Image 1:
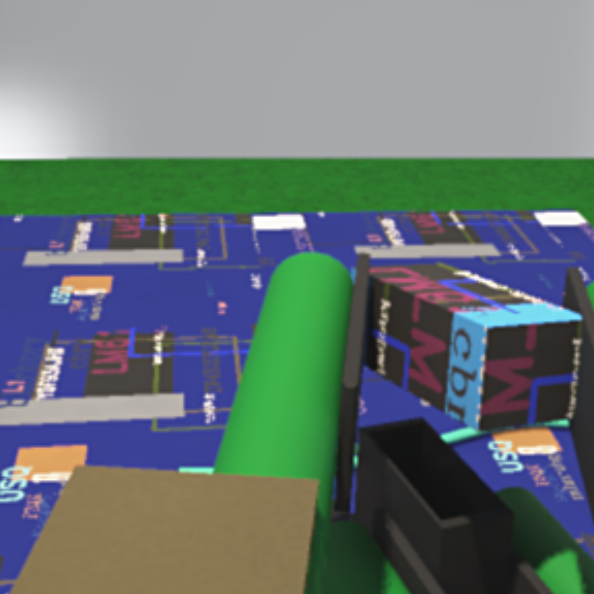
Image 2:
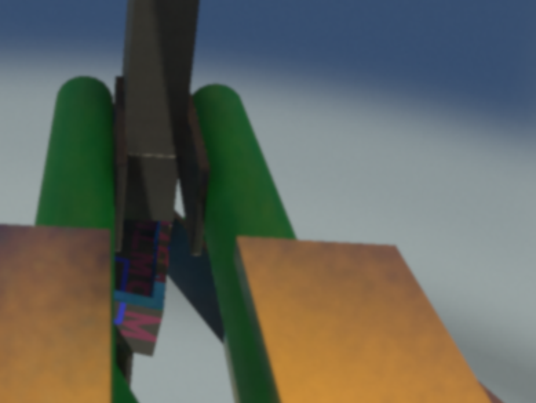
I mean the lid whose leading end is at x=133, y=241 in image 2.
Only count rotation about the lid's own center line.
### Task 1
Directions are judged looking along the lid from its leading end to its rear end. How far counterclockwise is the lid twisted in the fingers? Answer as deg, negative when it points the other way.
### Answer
-31
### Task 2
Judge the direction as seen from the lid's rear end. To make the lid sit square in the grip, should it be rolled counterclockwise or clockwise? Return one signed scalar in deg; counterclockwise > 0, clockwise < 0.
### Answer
-31
